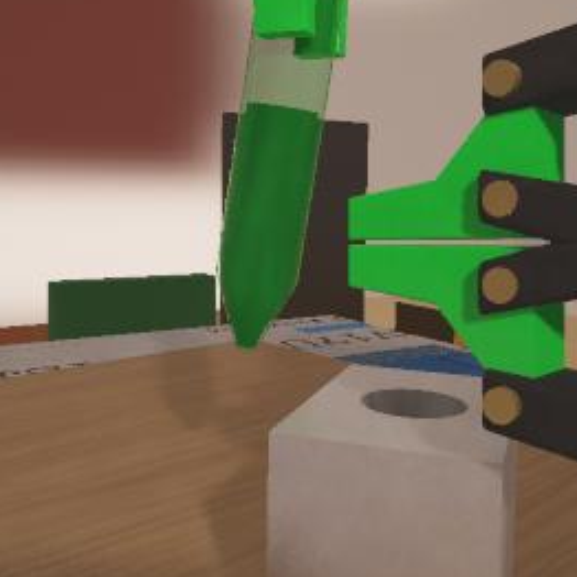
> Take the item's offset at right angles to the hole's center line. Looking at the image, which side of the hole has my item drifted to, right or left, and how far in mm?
Left, 32.9 mm
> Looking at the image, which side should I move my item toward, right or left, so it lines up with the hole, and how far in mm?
Right, 32.9 mm
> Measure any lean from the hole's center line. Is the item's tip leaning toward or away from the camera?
It's leaning away from the camera.
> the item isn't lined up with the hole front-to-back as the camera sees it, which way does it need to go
forward, toward the camera
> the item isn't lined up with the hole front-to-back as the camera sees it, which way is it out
back, away from the camera
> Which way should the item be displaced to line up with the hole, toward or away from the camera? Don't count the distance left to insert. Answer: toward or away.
toward
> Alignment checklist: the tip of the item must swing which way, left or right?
right
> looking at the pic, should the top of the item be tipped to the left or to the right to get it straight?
left
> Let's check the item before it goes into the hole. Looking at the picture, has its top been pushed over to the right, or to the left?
Right
